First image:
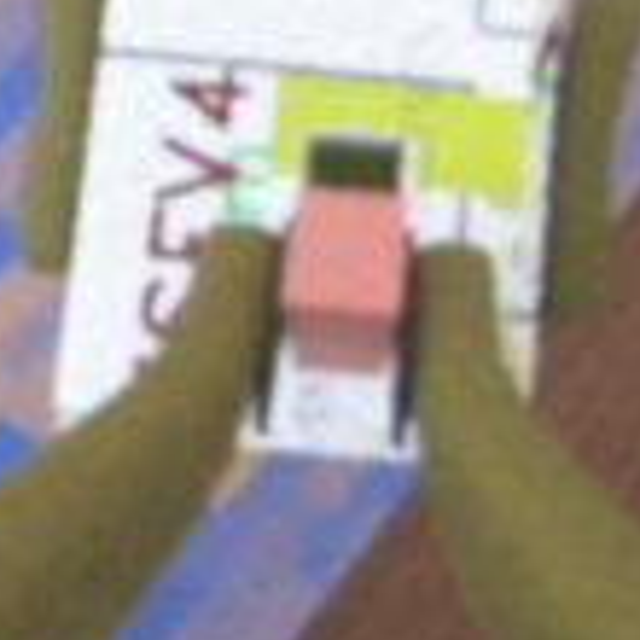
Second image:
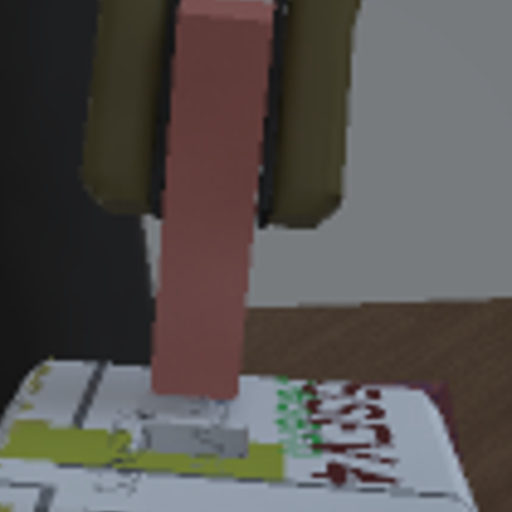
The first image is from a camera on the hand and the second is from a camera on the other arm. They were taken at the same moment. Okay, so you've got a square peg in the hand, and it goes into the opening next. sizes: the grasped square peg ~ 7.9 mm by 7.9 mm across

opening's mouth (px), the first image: (353, 186)
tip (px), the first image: (342, 328)
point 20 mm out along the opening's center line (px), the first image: (353, 177)
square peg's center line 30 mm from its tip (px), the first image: (345, 263)
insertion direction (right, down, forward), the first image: [-0.06, 0.20, 0.98]
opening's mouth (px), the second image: (191, 436)
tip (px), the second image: (196, 377)
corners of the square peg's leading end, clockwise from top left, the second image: (157, 355), (240, 363), (237, 400), (149, 393)
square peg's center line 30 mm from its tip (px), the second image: (222, 64)
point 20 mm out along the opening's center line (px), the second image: (210, 205)
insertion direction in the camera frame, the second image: [-0.09, 0.98, 0.17]
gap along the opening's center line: 1.8 mm
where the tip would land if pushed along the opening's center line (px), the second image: (194, 396)
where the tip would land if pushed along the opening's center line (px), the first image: (343, 327)
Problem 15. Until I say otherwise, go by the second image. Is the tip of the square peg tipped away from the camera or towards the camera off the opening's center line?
away
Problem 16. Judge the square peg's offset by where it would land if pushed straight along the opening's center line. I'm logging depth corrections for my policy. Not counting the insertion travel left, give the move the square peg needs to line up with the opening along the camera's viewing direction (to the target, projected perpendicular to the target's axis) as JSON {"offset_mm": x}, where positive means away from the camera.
{"offset_mm": -12.1}
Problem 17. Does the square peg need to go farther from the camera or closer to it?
Closer to the camera, by 12.1 mm.
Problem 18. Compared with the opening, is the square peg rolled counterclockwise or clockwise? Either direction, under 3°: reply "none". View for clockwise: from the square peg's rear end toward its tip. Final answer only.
none
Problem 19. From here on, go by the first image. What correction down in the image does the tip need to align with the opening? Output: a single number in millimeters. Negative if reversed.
-12.1
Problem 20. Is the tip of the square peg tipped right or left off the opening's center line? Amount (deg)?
left, 1°
